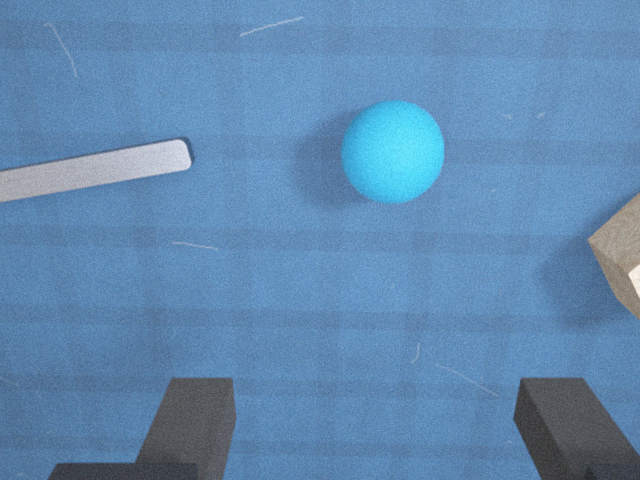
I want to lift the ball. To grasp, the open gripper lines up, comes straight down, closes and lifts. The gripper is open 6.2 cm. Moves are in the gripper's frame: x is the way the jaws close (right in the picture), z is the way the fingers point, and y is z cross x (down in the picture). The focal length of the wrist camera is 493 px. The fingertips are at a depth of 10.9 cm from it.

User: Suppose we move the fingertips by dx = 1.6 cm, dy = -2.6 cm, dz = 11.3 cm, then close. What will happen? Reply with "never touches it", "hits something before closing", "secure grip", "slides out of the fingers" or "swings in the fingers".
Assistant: secure grip
